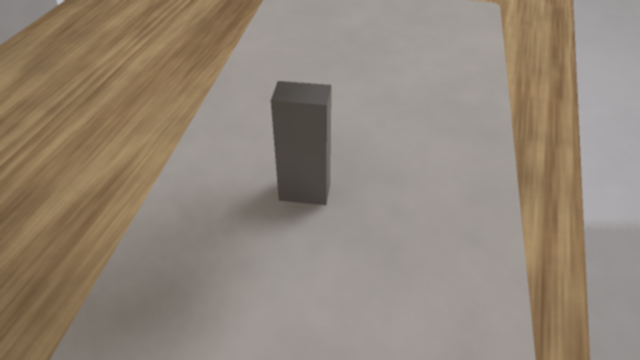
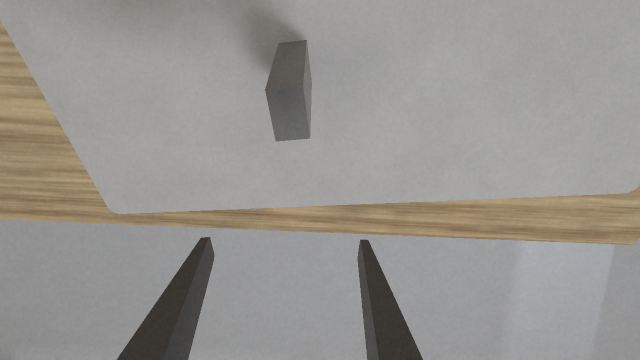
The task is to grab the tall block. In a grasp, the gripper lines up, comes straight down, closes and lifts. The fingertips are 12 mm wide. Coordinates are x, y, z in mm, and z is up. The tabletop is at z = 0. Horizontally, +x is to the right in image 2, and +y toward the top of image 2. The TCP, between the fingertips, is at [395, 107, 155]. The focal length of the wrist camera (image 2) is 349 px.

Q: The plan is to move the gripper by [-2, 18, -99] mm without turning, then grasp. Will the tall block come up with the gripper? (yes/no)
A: yes

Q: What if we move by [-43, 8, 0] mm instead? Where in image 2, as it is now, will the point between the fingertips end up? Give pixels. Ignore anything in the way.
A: [168, 232]
